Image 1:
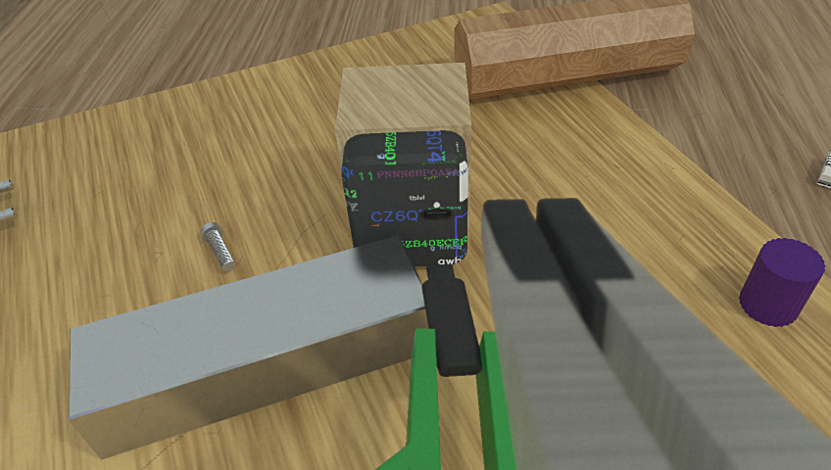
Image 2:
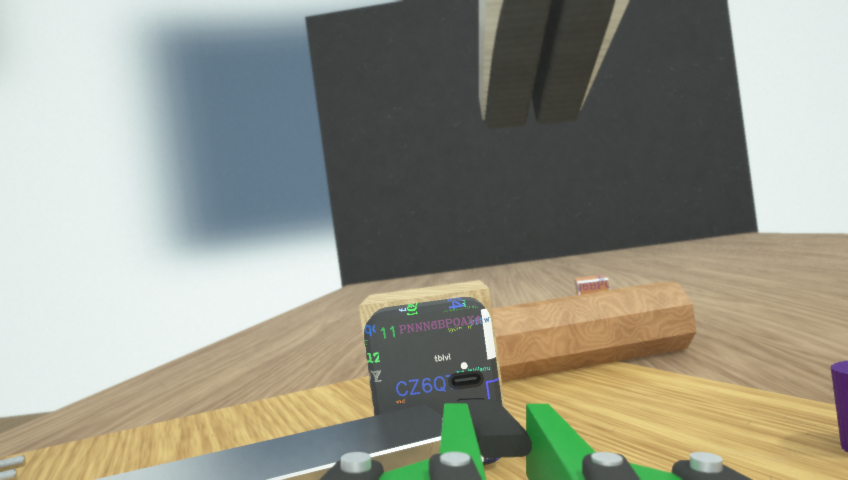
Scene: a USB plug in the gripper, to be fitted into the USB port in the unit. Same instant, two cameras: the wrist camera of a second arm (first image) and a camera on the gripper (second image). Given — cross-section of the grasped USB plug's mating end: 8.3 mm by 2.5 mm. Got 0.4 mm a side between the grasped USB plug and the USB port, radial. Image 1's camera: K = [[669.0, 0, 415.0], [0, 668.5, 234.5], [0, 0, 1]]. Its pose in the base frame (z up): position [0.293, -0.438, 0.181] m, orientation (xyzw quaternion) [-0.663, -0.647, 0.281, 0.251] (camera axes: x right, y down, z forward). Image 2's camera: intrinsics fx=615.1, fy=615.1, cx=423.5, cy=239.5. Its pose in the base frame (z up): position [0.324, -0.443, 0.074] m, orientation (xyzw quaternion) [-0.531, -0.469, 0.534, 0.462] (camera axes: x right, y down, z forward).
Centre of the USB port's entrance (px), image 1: (437, 214)
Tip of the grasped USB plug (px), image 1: (439, 266)
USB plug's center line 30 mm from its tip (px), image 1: (455, 347)
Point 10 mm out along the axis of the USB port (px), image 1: (437, 236)
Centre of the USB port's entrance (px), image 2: (466, 379)
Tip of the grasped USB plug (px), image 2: (471, 402)
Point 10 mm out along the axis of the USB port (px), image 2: (468, 388)
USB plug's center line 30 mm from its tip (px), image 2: (496, 435)
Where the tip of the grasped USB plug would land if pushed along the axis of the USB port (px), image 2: (466, 383)
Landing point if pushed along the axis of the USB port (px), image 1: (437, 216)

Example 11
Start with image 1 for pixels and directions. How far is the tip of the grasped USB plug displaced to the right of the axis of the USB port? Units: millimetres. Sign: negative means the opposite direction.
0.0

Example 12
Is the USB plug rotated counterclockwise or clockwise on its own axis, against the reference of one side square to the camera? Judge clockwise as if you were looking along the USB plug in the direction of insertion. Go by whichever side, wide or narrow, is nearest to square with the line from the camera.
Clockwise

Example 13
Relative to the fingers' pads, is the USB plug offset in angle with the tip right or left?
Left

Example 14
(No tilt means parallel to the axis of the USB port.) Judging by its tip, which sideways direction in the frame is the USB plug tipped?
Left

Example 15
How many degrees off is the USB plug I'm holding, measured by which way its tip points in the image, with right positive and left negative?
-7°

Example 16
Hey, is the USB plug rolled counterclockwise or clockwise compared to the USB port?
Clockwise

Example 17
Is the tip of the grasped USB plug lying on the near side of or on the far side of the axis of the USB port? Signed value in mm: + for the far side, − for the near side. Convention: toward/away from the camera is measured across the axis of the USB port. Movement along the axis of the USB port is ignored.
1.0
